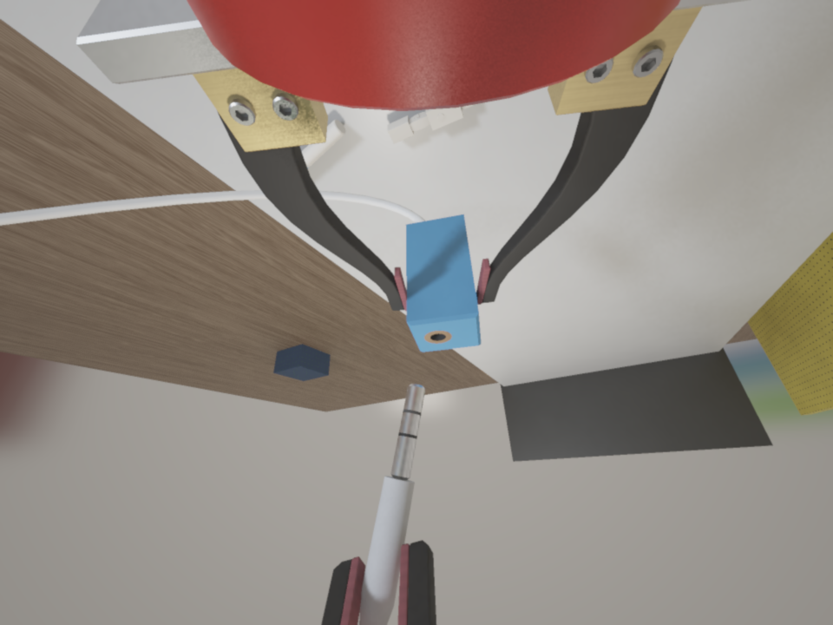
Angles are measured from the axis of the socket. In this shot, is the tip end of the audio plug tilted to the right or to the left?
It's tilted to the right.

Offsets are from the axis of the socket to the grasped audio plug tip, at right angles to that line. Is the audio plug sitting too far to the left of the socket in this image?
Yes

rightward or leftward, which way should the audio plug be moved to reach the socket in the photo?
rightward

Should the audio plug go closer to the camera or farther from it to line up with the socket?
Farther

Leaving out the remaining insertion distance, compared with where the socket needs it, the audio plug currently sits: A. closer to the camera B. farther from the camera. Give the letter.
A

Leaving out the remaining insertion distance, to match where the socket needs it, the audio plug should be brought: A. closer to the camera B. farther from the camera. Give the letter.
B

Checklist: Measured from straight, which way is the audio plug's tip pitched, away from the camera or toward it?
The tip is pitched 7° toward the camera.

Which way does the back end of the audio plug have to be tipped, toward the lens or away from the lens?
Toward the lens

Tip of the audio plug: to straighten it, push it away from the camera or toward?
Away
